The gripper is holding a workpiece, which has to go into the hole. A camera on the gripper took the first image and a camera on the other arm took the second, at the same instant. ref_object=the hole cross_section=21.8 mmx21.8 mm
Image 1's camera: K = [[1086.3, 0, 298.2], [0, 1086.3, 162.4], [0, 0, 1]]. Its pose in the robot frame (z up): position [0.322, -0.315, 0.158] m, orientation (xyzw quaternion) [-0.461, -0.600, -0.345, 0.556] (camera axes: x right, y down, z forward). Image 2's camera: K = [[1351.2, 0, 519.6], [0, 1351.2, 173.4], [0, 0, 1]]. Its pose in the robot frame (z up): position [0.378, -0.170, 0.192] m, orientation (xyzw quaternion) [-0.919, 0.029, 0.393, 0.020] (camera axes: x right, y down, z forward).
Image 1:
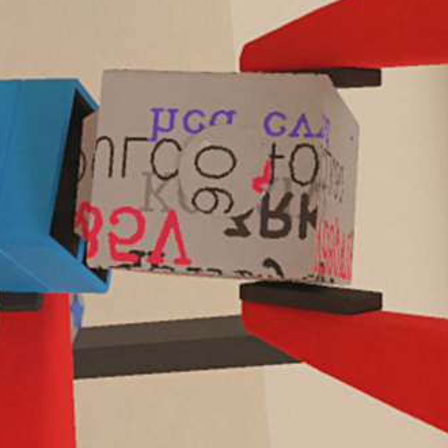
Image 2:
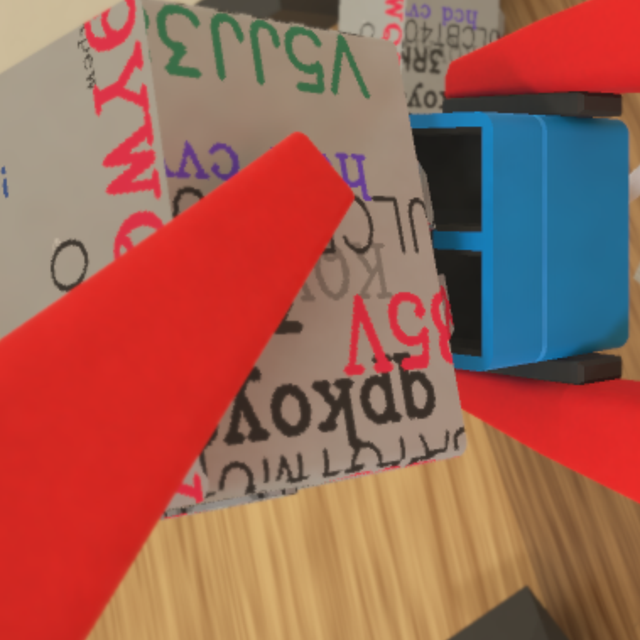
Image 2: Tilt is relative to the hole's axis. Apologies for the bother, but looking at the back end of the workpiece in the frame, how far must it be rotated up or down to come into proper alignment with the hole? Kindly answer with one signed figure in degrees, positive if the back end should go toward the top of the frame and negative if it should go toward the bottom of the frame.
-3°
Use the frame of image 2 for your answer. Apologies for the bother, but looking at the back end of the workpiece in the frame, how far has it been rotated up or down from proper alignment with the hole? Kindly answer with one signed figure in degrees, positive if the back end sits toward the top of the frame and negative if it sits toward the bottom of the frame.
+3°
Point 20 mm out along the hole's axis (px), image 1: (219, 189)
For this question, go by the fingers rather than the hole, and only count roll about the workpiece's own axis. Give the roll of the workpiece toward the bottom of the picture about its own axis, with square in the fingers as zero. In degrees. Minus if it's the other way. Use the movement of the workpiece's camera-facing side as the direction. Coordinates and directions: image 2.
9
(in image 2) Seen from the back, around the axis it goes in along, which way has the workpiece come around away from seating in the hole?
Counterclockwise
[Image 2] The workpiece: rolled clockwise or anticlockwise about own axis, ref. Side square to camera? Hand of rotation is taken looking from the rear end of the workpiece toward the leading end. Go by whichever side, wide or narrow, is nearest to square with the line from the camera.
Anticlockwise
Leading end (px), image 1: (98, 181)
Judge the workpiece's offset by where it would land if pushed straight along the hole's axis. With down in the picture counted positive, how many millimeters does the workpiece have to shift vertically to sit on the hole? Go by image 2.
-3.2 mm
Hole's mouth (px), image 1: (91, 189)
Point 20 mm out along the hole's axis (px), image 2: (248, 245)
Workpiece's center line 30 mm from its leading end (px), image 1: (298, 190)
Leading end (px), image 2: (384, 269)
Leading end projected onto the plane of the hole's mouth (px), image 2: (400, 268)
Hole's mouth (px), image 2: (400, 238)
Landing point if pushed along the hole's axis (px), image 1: (83, 181)
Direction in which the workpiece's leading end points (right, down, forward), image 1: [-0.98, -0.04, 0.17]
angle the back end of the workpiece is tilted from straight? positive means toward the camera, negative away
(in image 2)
+2°
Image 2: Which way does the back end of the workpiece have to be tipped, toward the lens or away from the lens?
Away from the lens
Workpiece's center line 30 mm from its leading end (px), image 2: (140, 272)
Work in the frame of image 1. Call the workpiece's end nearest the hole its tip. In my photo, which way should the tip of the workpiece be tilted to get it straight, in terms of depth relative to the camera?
Away from the camera
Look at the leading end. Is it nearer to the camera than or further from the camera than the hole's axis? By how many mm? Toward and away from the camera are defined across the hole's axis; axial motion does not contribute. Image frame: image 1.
Nearer, 3.0 mm
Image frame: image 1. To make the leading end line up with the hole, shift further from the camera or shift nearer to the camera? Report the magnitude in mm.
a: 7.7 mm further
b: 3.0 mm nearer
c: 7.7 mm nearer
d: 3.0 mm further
d
